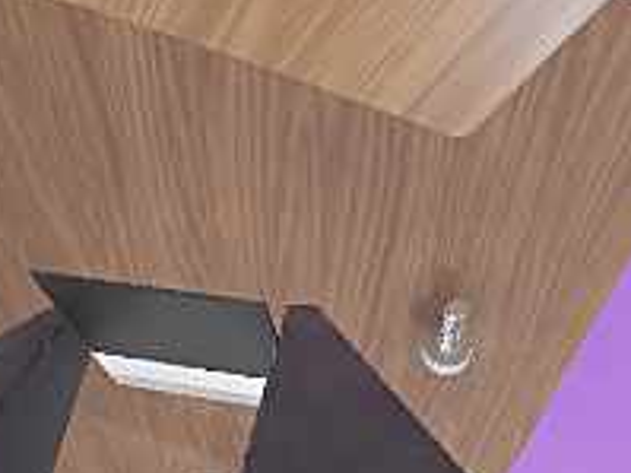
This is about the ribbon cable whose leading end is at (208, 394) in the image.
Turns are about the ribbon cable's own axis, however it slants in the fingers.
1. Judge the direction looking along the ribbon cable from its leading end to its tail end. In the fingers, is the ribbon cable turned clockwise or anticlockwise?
Anticlockwise

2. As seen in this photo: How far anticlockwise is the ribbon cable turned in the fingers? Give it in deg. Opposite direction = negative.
-9

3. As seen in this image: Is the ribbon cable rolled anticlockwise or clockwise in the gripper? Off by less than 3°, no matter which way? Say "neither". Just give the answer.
Clockwise

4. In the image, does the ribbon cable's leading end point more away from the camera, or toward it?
Away
